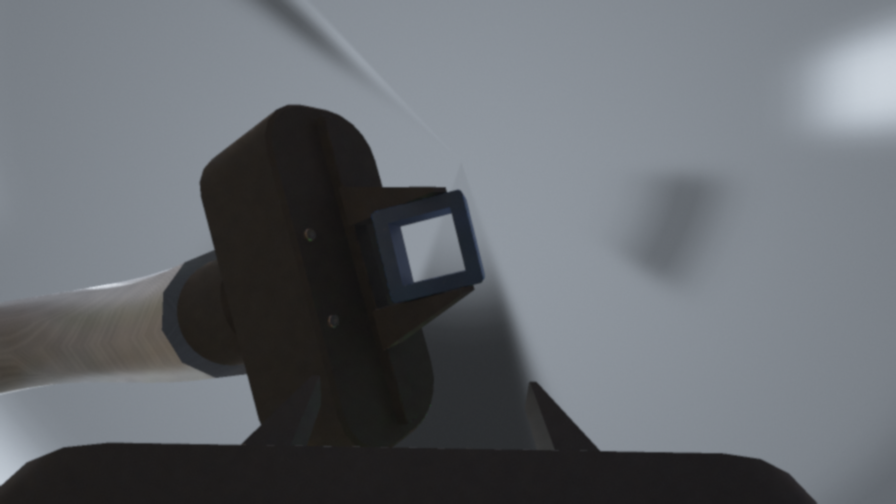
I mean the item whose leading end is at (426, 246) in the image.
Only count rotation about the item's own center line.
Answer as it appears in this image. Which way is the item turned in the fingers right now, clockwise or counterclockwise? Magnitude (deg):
clockwise, 2.1°
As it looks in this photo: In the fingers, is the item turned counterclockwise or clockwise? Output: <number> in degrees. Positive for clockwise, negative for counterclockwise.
2.1
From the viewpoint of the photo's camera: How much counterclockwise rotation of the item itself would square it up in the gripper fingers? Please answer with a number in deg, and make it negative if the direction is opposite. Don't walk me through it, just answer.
2.1
